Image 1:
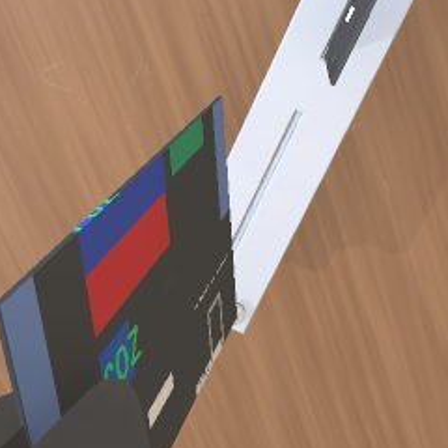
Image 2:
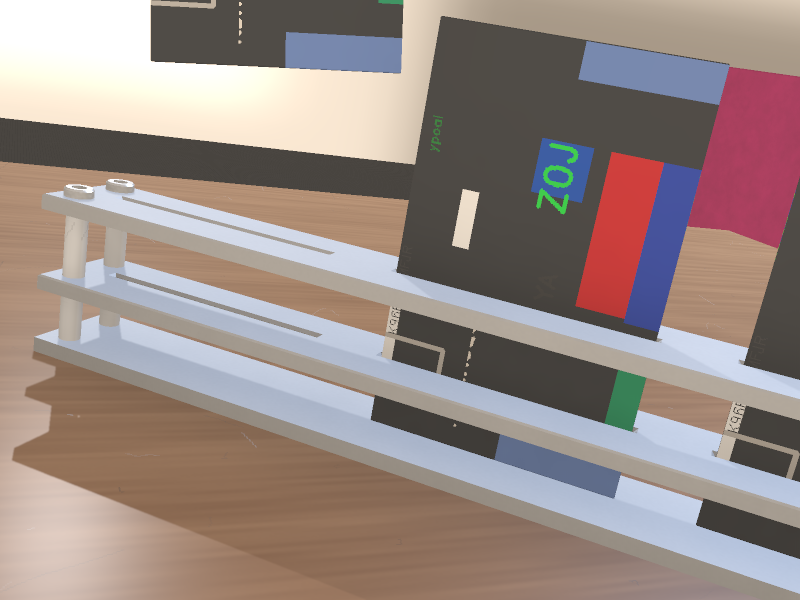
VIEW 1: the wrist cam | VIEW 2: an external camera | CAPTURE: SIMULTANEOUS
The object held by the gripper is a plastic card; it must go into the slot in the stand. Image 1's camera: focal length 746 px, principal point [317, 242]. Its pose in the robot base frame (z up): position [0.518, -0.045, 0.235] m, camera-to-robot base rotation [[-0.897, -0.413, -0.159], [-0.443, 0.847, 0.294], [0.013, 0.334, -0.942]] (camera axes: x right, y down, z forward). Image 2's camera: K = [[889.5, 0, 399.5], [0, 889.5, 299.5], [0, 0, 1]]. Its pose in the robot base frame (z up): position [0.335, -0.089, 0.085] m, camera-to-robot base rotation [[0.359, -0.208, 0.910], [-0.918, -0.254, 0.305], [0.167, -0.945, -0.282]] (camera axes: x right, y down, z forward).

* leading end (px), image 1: [228, 213]
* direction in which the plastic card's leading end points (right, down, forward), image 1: [0.17, -0.44, 0.88]
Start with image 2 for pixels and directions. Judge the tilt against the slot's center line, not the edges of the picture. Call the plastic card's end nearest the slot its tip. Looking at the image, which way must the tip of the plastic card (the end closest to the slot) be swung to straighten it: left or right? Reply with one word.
left
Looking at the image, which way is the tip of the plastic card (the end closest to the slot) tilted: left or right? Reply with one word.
right
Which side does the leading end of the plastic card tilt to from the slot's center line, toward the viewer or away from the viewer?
toward
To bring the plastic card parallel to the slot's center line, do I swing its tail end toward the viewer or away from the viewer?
toward
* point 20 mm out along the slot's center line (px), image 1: [250, 225]
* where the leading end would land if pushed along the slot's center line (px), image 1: [241, 174]
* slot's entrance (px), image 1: [255, 203]
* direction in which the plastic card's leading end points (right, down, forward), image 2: [-0.03, 0.99, 0.12]
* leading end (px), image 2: [277, 67]
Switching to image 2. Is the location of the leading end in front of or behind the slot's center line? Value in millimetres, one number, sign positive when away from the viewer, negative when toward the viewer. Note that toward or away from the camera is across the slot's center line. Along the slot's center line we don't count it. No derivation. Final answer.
3.1
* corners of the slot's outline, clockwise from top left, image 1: [295, 115], [300, 117], [219, 284], [214, 282]
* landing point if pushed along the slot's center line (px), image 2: [257, 225]
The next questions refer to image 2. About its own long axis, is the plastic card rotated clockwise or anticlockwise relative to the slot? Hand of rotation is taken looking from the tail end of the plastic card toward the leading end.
anticlockwise
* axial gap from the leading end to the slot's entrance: 35.6 mm
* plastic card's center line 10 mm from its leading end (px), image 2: [278, 20]
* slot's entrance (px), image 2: [220, 224]
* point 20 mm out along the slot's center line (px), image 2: [230, 135]
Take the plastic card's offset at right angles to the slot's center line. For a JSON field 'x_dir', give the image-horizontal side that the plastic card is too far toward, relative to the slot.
right
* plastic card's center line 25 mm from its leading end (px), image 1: [193, 265]
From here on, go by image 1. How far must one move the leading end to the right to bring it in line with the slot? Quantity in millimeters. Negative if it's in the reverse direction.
5.7
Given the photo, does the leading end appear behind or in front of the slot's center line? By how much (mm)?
6.7 mm in front
